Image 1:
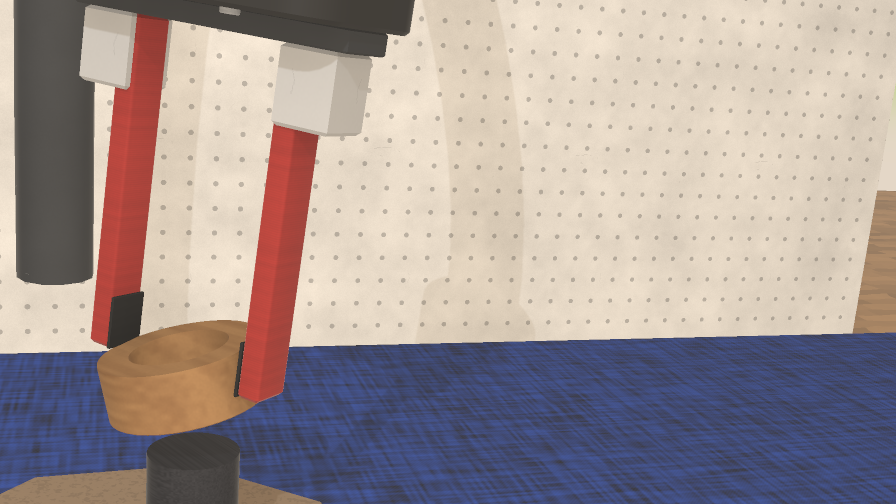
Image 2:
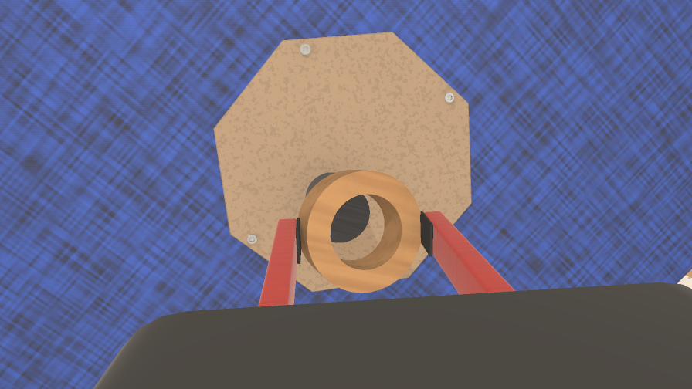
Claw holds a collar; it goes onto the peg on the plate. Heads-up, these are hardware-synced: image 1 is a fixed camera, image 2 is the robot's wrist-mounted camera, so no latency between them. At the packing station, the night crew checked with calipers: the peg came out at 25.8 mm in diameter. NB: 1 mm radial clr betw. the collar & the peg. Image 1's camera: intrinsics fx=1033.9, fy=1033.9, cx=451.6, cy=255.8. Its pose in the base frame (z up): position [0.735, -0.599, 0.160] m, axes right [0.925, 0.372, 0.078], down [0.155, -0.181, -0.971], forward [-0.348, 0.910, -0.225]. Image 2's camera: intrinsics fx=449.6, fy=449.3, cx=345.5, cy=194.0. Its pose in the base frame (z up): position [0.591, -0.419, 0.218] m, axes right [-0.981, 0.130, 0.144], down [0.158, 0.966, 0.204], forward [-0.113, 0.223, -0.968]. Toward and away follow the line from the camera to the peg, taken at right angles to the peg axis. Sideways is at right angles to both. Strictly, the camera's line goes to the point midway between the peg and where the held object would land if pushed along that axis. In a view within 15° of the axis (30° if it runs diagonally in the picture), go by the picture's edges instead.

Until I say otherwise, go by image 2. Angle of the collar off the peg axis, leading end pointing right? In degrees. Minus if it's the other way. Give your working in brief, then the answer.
Leading end at [352, 225]
10 mm back along its center line: [360, 229]
If it were straight, that would be at [356, 233]
The difference has a component of 5.6 px right
At about 2.65 px/mm, that's 5.6 / 2.65 = 2.1 mm
Its tail end leans asin(2.1 / 10) = 12° that way, so its leading end points left
So: -12

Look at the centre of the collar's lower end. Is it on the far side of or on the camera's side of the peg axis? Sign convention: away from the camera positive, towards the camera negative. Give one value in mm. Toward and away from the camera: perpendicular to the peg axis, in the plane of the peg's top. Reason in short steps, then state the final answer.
Image 2: leading end at [352, 225], peg at [340, 213]
Image 1: leading end at [190, 401], peg at [193, 450]
Let g be the gap along the axis, d the offset away from image 2's camera, and s the offset to the right in image 2
s ≈ 1.9 mm
In image 2 it looks 6.4 mm out along the axis: 0.28 g + 0.96 d - 0.02 s = 6.4
In image 1 it looks 13.6 mm out along the axis: 0.91 g + 0.39 d + 0.1 s = 13.6
Solving: g = 13.6 mm, d = 2.8 mm
So: +2.8

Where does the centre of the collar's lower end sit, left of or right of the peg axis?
right

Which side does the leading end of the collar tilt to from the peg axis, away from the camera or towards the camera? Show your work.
Leading end at [352, 225]
10 mm back along its center line: [360, 229]
If it were straight, that would be at [356, 233]
The difference has a component of 0.7 px towards the camera
At about 2.51 px/mm, that's 0.7 / 2.51 = 0.3 mm
Its tail end leans asin(0.3 / 10) = 2° that way, so its leading end points away from the camera
So: away

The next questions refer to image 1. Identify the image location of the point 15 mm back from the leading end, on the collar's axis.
[180, 352]

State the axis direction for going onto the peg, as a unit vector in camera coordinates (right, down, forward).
[-0.08, 0.97, 0.22]

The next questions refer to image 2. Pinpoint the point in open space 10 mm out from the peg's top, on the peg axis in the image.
[343, 220]

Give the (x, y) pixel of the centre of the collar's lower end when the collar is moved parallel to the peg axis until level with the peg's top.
[347, 217]

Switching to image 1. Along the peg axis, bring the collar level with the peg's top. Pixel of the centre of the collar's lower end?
[189, 445]
